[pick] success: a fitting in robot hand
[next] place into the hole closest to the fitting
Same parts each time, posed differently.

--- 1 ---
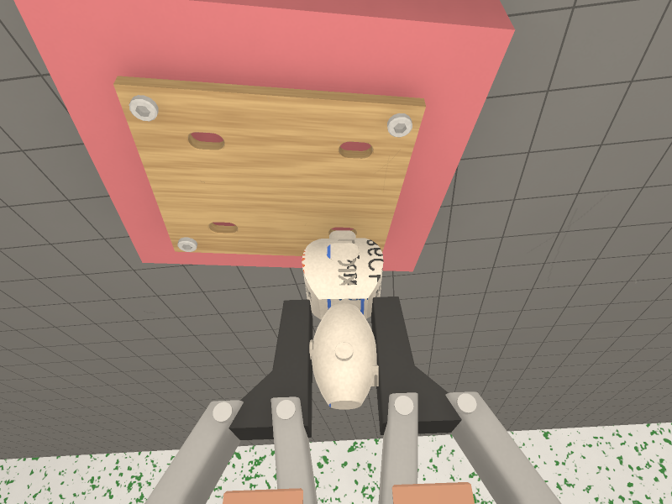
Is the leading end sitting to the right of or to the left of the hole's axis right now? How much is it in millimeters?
0 mm

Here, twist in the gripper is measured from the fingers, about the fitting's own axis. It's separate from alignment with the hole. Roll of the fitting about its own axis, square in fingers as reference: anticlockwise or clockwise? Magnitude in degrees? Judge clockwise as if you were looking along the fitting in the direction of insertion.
0°

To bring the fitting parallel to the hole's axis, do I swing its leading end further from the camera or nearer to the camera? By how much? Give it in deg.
nearer, 3°

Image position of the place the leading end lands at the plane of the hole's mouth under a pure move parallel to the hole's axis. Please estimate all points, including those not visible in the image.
x=342, y=233

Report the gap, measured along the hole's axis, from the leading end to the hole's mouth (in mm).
1 mm

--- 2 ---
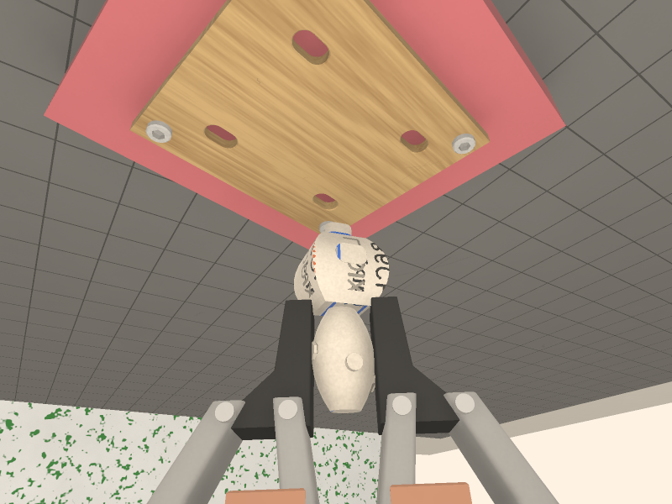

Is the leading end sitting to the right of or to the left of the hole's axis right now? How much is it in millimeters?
right, 4 mm

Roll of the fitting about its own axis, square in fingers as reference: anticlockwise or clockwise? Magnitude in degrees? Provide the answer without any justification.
clockwise, 22°

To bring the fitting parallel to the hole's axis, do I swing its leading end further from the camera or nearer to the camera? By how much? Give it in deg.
further, 5°

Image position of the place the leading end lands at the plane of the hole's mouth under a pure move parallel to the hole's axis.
x=337, y=209

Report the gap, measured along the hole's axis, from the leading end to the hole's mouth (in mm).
7 mm

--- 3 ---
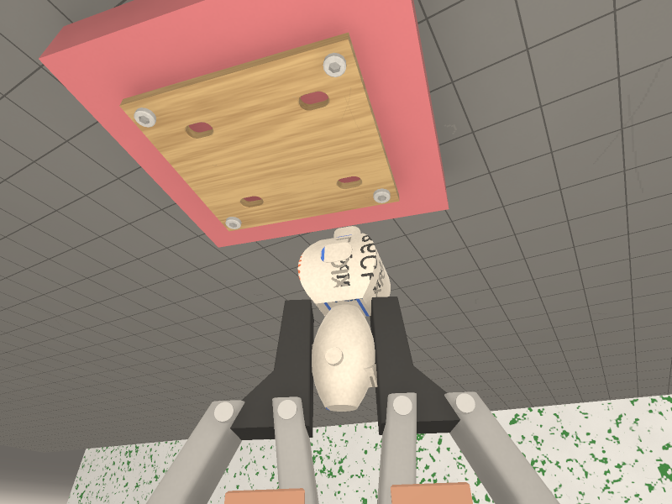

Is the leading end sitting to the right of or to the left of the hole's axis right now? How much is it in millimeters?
0 mm

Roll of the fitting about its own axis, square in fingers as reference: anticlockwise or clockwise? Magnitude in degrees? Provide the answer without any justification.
anticlockwise, 17°

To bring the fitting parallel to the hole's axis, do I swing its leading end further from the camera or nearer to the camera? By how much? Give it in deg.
0°

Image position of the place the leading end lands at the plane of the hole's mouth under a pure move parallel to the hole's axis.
x=349, y=183

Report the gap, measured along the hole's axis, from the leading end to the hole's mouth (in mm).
22 mm
